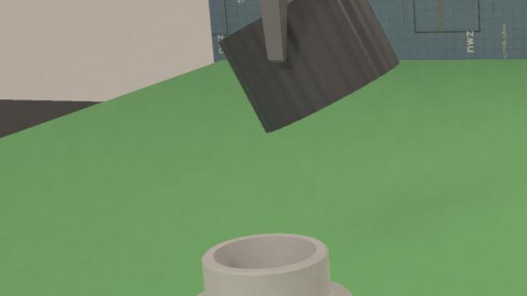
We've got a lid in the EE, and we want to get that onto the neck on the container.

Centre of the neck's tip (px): (264,251)
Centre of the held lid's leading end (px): (332,97)
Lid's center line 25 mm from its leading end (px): (293,23)
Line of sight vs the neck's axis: 72 deg
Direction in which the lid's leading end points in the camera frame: [0.47, 0.88, 0.08]
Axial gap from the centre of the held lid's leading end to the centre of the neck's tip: 50 mm
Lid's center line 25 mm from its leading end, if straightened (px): (326,14)
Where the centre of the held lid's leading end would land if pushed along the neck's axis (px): (342,255)

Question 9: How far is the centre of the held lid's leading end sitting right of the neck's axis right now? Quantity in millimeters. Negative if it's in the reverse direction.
24

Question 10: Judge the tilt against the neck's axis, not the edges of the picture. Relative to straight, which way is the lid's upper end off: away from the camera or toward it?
Its upper end is off away from the camera.

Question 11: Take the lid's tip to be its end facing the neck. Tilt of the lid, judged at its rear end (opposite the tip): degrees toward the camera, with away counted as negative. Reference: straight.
-8°

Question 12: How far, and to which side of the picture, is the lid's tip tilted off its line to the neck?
23° to the right

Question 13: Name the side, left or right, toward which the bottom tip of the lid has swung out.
right

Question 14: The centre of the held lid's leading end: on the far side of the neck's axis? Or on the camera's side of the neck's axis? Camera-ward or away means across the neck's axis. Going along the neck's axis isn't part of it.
Camera's side

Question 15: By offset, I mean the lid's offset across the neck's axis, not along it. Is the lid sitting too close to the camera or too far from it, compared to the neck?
Too close
